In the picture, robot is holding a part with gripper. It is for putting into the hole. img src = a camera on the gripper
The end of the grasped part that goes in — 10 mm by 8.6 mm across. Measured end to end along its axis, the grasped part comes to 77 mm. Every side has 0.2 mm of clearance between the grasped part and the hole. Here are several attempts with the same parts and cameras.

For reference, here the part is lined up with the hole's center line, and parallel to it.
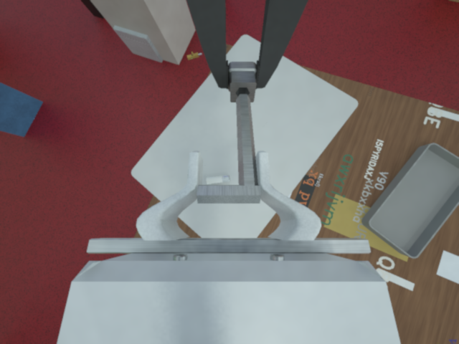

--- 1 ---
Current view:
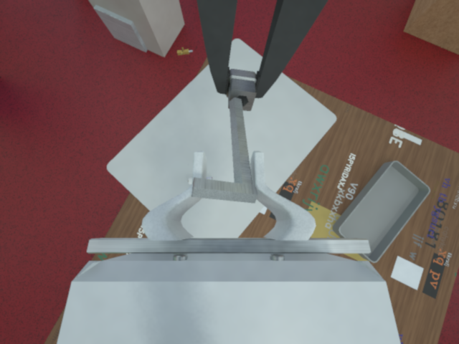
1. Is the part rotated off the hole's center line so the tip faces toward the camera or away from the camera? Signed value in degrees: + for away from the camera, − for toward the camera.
3
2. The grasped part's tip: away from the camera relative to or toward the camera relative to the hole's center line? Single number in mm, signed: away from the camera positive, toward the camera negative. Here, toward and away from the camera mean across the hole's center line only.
-1.2
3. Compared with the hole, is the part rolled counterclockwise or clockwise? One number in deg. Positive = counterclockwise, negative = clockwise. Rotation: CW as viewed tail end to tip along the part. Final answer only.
-10
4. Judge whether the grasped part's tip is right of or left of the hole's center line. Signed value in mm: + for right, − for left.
-4.4
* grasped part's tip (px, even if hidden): [235, 102]

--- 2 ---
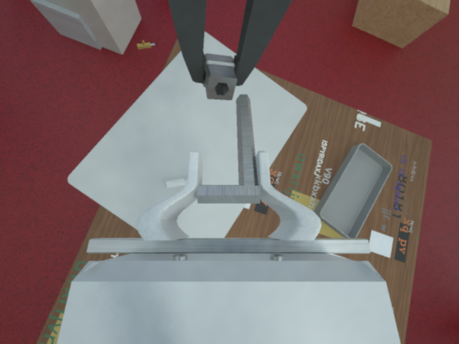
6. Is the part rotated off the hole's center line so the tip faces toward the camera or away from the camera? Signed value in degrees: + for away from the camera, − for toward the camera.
3
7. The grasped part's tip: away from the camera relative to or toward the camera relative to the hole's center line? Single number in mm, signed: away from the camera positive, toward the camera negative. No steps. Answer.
12.3
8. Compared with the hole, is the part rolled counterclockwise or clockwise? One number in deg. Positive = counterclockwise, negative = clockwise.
11
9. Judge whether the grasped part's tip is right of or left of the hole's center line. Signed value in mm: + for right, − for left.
12.3
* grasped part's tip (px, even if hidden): [243, 99]
